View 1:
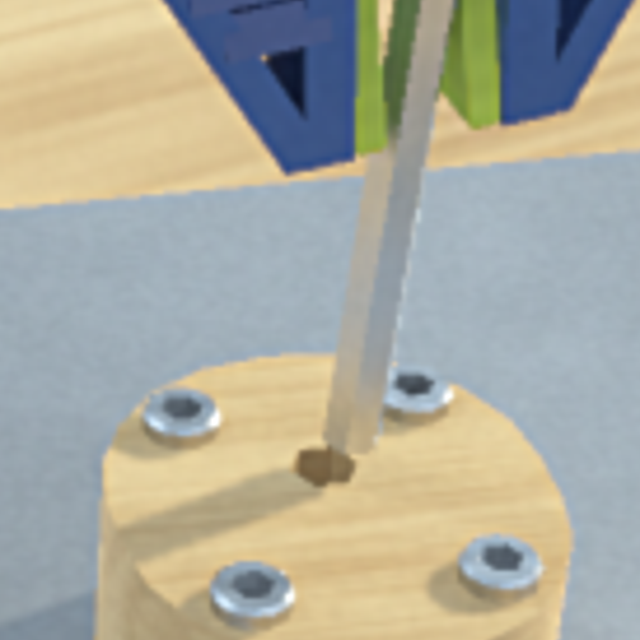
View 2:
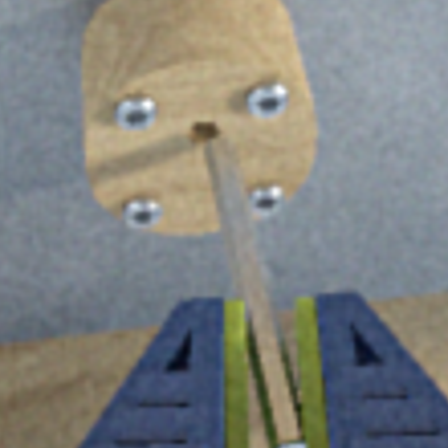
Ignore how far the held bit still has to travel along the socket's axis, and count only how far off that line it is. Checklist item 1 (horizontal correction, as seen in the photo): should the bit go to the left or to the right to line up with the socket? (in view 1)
Left
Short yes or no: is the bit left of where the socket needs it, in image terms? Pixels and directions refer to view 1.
No
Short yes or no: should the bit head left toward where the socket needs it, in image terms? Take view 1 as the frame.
Yes
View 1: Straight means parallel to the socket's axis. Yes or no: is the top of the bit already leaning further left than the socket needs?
no
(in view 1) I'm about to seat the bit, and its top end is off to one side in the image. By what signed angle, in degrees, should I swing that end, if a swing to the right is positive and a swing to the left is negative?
-3°
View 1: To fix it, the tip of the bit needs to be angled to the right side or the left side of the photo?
It needs to be angled to the right side.
